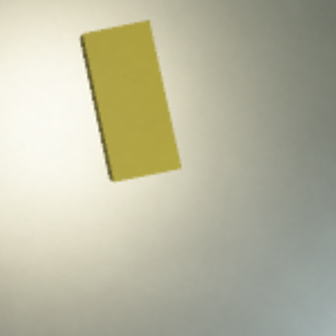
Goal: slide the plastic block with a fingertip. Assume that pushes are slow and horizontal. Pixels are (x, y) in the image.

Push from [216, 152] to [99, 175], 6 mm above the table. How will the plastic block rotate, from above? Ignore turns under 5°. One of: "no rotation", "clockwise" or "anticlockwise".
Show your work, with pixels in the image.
In the image, it goes mostly left.
The center of mass is at [128, 101].
The push's line passes below the center of mass.
Pushing left, below the center of mass, turns it clockwise.
Answer: clockwise
